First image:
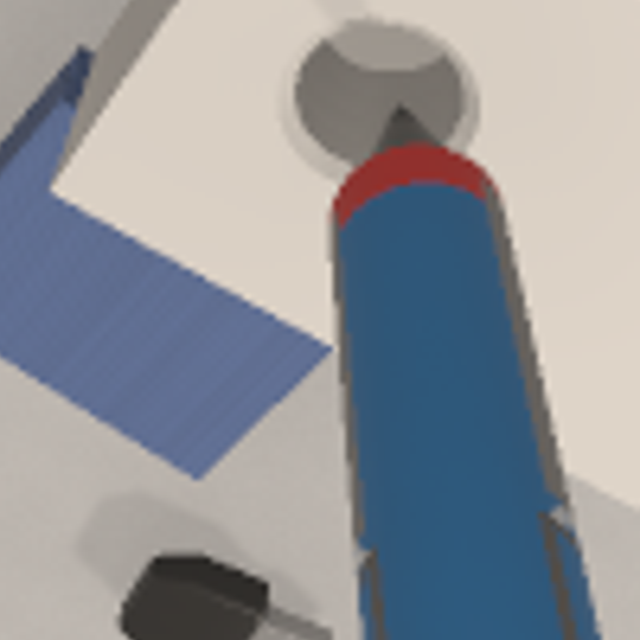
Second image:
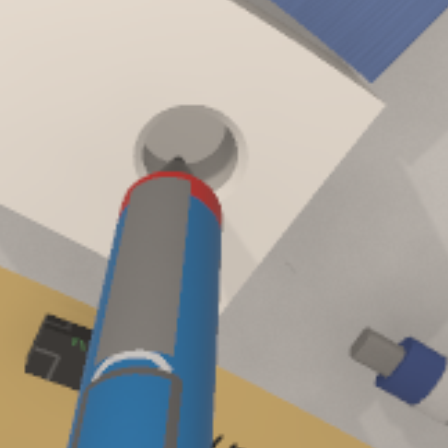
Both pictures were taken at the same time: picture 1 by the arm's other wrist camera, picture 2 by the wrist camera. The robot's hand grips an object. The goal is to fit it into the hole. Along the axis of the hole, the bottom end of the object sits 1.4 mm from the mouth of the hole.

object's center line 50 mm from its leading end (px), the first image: (438, 367)
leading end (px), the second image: (178, 159)
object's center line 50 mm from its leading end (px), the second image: (161, 293)
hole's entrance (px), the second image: (191, 157)
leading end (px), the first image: (400, 113)

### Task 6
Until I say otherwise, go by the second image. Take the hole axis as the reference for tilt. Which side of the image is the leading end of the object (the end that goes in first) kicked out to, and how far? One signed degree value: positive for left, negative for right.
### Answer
-8°

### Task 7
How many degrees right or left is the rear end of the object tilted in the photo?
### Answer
8° left.
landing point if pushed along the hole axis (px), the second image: (177, 157)
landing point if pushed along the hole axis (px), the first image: (401, 106)
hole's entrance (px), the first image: (378, 106)
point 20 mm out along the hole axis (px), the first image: (365, 210)

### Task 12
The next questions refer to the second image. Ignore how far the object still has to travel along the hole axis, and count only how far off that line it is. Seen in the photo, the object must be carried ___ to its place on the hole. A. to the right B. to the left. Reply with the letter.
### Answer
A

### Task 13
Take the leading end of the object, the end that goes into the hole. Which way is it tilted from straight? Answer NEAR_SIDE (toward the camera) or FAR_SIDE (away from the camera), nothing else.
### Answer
NEAR_SIDE
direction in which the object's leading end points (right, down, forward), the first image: [-0.11, -0.45, 0.89]
